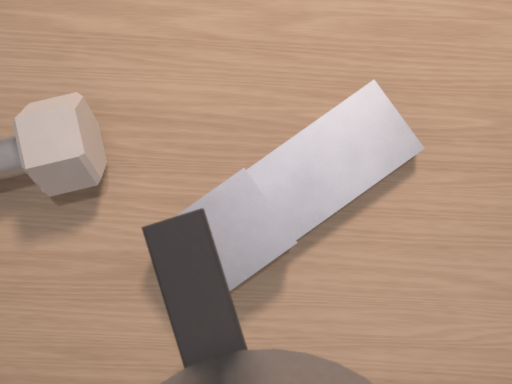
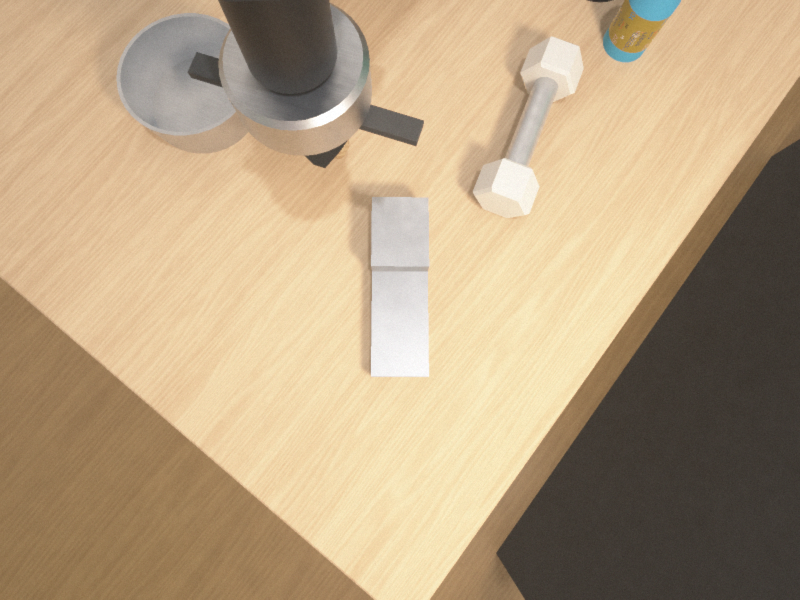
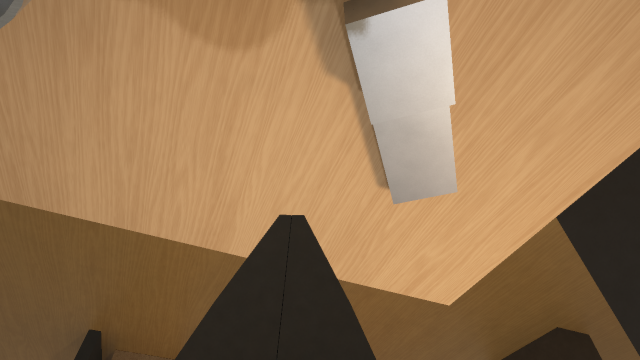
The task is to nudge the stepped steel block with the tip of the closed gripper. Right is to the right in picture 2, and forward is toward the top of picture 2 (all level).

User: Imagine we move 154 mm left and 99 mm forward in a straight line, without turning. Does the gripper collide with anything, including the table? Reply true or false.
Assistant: false
